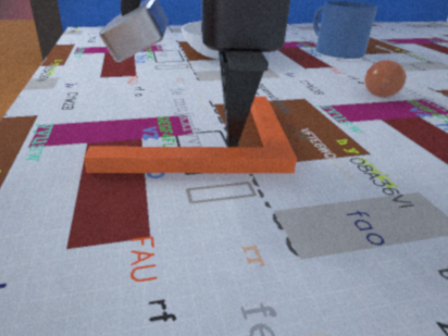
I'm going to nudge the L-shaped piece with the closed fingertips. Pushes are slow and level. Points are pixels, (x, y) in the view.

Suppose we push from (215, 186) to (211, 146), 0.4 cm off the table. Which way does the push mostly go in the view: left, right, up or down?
up

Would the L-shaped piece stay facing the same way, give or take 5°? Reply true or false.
false
